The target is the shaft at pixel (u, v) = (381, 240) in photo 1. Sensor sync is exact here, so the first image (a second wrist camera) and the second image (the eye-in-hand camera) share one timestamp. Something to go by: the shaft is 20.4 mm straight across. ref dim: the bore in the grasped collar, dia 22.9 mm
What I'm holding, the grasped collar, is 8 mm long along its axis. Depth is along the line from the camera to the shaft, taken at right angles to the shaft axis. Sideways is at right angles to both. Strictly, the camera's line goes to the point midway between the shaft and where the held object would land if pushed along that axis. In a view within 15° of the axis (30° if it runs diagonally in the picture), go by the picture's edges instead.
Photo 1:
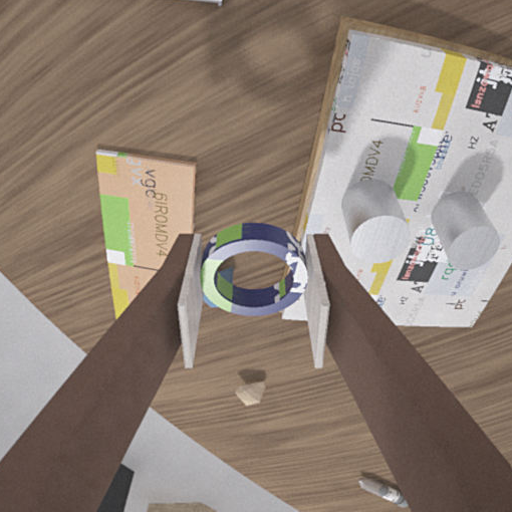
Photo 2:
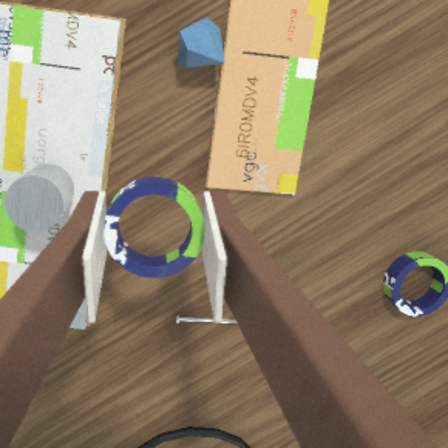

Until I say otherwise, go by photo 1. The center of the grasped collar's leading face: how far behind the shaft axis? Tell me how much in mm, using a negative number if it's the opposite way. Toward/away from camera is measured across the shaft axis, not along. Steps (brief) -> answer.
Photo 1: leading end at (253, 262), shaft at (381, 240)
Photo 2: leading end at (154, 222), shaft at (33, 204)
Let g be the gap along the axis, d the offset away from photo 1's camera, and s the offset to the right in photo 1
s ≈ -40.3 mm
In photo 1 it looks -5.2 mm out along the axis: 0.68 g + 0.72 d + 0.14 s = -5.2
In photo 2 it looks -20.5 mm out along the axis: 0.38 g - 0.51 d + 0.77 s = -20.5
Solving: g = 12.6 mm, d = -11.3 mm
So: -11.3
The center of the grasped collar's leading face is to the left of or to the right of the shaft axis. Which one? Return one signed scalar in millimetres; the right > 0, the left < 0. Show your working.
Leading end at (253, 262), shaft at (381, 240)
Gap along the axis ≈ 12.6 mm
Pushed straight on, it lands at (253, 235)
Its miss has a component of 125.5 px to the left
Scale that way ≈ 3.11 px/mm
Offset = 125.5 / 3.11 = 40.4 mm
So: -40.4
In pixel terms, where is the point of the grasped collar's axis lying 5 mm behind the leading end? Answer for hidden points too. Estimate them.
(253, 274)
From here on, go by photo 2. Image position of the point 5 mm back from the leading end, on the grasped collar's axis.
(154, 228)
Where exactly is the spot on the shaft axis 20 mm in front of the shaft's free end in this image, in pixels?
(15, 222)
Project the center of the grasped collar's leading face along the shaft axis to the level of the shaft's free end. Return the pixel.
(154, 211)
